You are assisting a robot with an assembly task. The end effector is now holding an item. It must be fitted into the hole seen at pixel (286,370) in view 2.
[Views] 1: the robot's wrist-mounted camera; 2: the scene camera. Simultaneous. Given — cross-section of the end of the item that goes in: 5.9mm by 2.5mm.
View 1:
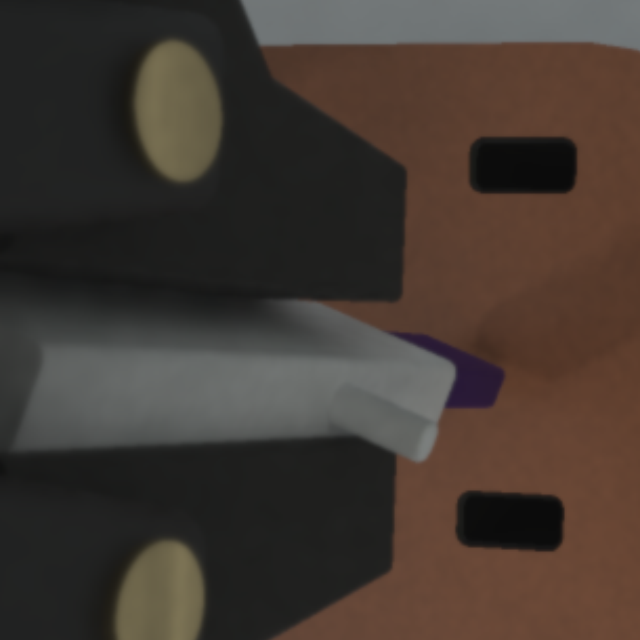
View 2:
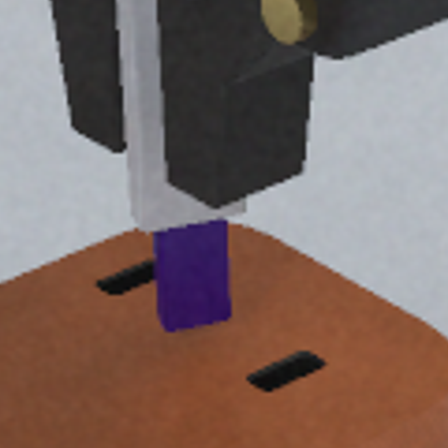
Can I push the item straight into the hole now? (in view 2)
No. Turn the item 20 degrees counterclockwise, as seen from its rear end. Shift the item 7 mm right and 5 mm toward the camera. Then slide it straight in.
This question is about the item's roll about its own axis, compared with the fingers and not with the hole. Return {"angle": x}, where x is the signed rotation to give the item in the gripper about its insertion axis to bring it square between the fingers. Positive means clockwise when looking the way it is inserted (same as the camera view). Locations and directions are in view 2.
{"angle": -20}
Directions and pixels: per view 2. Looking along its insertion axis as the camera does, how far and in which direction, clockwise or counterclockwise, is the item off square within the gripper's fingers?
It's 20° clockwise off square in the fingers.
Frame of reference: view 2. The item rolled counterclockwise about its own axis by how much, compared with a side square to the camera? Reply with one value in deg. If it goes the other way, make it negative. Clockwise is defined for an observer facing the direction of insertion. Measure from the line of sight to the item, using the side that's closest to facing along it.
16
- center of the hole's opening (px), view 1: [509, 520]
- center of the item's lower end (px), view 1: [458, 371]
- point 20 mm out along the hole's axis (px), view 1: [332, 554]
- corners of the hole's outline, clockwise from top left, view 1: [462, 495], [559, 500], [557, 546], [460, 540]
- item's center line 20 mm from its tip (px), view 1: [262, 363]
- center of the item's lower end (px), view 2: [194, 319]
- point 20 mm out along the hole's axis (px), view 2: [277, 154]
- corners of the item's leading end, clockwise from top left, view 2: [156, 319], [223, 305], [233, 319], [165, 333]
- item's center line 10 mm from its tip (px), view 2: [189, 214]
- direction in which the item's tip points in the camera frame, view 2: [0.03, 0.91, 0.42]
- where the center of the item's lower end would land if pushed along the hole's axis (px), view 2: [196, 341]
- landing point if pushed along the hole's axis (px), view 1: [473, 371]
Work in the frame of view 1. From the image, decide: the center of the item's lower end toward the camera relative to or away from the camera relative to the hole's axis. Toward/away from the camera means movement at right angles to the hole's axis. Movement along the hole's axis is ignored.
away
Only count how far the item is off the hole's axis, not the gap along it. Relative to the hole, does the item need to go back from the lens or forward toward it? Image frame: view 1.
Forward toward the lens, 2 mm.
